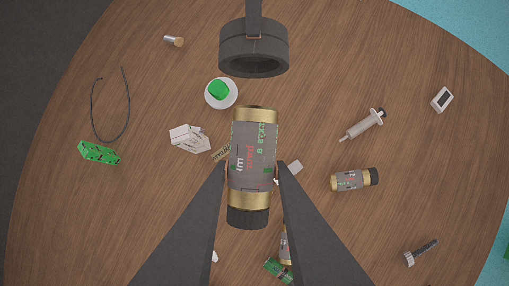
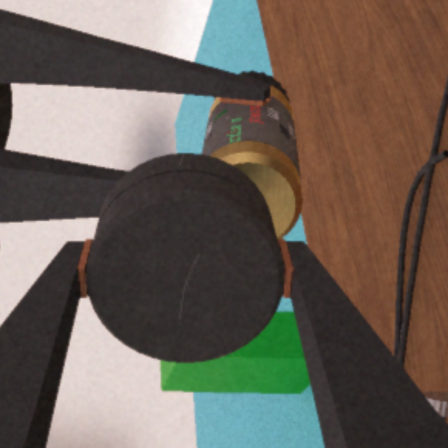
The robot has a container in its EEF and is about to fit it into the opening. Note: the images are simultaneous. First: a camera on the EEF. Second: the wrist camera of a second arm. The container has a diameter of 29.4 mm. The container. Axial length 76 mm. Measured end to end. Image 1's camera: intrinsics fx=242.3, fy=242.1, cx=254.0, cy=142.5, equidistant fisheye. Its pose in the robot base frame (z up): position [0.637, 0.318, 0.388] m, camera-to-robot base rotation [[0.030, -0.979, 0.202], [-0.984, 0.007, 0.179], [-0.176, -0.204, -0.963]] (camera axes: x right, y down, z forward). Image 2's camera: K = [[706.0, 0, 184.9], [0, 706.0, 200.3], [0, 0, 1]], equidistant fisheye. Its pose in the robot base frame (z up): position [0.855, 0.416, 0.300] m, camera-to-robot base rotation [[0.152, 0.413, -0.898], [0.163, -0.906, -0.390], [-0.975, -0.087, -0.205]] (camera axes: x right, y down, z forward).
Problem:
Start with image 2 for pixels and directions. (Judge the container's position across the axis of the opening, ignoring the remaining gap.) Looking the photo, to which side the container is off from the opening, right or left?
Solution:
Right
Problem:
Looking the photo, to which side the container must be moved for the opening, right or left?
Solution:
Left
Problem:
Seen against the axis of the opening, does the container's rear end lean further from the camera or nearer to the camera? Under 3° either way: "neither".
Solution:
Nearer
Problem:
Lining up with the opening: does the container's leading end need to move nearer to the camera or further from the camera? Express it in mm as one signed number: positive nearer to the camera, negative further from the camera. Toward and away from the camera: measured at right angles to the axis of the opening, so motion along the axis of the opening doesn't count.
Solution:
3.1
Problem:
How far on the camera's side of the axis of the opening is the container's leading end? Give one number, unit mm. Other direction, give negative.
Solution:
-3.1
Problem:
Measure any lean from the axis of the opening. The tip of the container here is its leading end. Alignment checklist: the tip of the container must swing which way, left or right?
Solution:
right
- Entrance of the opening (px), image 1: (253, 68)
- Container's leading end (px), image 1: (256, 107)
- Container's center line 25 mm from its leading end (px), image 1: (253, 146)
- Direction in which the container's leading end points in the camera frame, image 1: [0.08, -1.00, -0.05]
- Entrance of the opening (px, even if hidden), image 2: (185, 235)
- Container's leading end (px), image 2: (247, 205)
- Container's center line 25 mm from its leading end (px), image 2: (249, 166)
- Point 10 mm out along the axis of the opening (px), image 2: (185, 217)
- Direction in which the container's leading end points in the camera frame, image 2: [-0.10, 0.47, -0.88]
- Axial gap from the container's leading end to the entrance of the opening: 20.6 mm
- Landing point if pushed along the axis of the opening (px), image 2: (254, 240)
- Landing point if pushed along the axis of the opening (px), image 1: (256, 76)
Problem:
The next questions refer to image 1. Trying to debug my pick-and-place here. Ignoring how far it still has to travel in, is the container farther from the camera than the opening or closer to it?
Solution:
Farther
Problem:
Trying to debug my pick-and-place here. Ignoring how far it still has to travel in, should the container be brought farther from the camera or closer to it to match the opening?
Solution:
Closer
